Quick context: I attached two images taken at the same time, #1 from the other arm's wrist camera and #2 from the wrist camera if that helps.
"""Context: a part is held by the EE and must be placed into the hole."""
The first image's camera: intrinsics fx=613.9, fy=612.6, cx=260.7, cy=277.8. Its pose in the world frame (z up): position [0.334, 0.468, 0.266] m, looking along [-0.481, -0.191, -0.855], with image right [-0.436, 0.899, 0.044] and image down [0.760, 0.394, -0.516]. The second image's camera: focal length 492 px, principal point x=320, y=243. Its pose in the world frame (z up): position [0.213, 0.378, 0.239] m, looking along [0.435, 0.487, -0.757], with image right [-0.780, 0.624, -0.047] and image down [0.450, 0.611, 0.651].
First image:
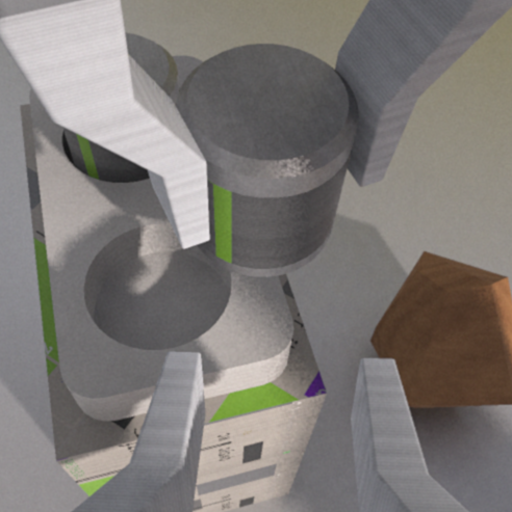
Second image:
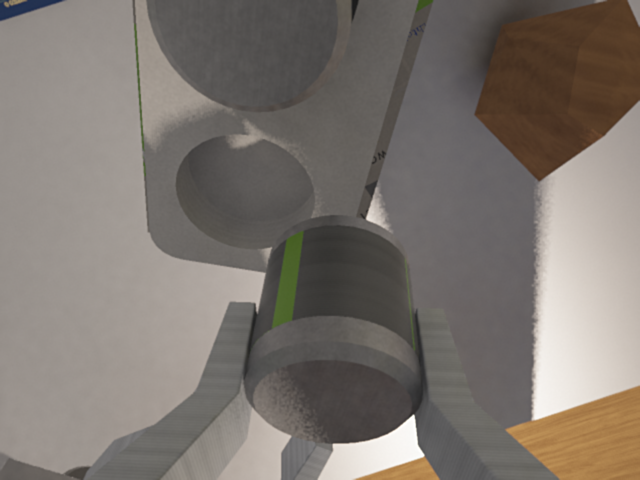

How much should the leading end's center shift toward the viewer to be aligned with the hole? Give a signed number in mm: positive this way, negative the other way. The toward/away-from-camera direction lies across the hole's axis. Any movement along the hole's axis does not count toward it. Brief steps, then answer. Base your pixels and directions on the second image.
The second image: leading end at x=338, y=263, hole at x=245, y=197
The first image: leading end at x=260, y=219, hole at x=158, y=283
Let g be the gap along the axis, d the offset away from the second image's camera, and s the offset to the right in the second image
s ≈ 23.9 mm
In the second image it looks 8.6 mm out along the axis: 0.6 g + 0.79 d - 0.13 s = 8.6
In the first image it looks 9.5 mm out along the axis: 0.52 g - 0.85 d + 0.03 s = 9.5
Solving: g = 18.3 mm, d = 0.9 mm
Answer: 0.9
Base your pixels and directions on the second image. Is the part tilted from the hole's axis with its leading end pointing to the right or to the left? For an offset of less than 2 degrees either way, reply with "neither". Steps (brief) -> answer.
Leading end at x=338, y=263
30 mm back along its center line: x=333, y=380
If it were straight, that would be at x=335, y=378
The difference has a component of 1.7 px to the left
At about 5.55 px/mm, that's 1.7 / 5.55 = 0.3 mm
Its rear end leans asin(0.3 / 30) = 1° that way, so its leading end points to the right
Answer: neither
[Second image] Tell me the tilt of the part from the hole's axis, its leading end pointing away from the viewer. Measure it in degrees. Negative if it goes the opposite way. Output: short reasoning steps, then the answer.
If it were straight, the part would be seen about 43° from end-on
It's seen about 44° from end-on
Its rear end leans 44 - 43 = 1° away from the viewer, so its leading end points toward the viewer
Answer: -1
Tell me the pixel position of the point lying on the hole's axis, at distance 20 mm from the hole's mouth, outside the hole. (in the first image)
x=149, y=234
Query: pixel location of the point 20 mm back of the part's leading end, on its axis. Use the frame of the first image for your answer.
x=264, y=158
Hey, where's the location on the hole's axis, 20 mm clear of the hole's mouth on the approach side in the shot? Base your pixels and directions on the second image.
x=230, y=250
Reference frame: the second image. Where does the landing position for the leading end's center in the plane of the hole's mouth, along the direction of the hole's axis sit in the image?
x=339, y=214
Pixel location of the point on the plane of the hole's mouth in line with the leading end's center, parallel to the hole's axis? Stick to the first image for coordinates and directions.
x=256, y=264
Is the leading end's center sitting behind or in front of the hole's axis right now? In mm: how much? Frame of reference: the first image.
3.8 mm behind
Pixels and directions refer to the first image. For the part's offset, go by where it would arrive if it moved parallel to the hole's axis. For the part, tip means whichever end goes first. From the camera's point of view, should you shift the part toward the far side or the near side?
The near side
